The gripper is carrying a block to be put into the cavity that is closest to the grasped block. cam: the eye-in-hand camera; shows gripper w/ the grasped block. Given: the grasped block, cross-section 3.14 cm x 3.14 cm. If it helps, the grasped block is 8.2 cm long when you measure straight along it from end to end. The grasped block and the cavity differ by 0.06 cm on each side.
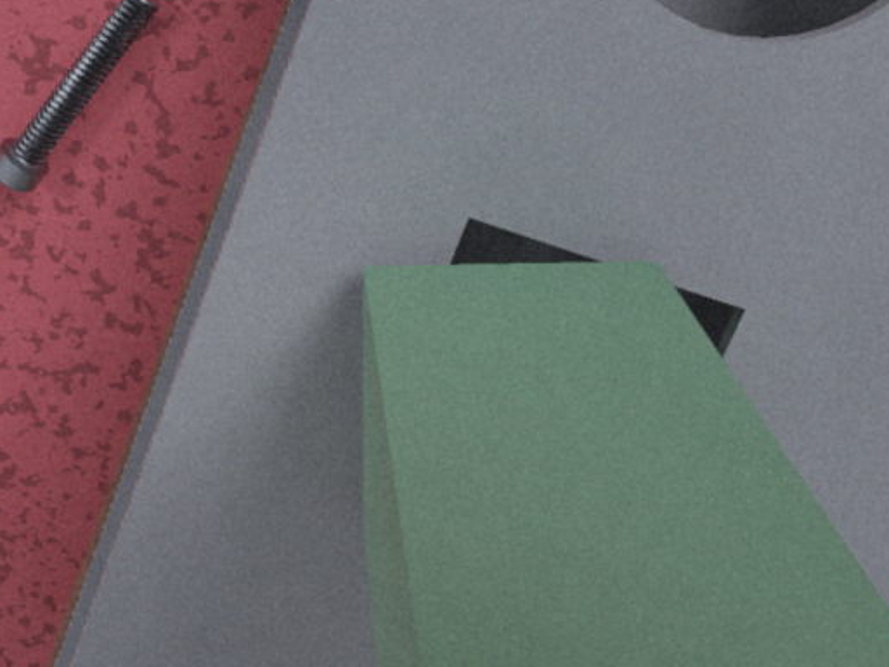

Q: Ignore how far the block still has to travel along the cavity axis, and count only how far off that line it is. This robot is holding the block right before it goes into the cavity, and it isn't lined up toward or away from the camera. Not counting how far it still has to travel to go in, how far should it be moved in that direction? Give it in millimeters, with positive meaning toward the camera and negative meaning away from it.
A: -2.6 mm
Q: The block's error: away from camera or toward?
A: Toward the camera.
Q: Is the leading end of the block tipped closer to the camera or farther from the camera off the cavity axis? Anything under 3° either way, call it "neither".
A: neither
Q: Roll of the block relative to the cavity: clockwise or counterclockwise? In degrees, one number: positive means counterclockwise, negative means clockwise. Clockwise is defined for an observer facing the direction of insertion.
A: 20
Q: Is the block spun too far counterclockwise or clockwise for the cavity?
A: Counterclockwise
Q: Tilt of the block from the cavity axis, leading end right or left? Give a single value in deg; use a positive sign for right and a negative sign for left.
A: -1
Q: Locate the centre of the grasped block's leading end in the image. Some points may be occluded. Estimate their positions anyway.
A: x=505, y=392
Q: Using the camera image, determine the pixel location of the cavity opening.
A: x=552, y=391
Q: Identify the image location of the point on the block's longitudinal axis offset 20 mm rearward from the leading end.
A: x=540, y=500
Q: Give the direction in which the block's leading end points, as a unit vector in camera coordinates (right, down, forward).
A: [-0.02, -0.26, 0.97]
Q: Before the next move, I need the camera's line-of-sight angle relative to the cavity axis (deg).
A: 31
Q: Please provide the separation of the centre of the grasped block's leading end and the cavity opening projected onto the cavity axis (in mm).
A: 1.8
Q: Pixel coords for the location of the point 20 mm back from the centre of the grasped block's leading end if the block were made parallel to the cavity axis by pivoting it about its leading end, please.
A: x=536, y=498
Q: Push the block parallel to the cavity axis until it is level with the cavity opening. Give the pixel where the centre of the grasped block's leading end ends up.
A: x=502, y=384
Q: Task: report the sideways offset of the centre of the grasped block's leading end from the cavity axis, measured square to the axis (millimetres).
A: 5.6
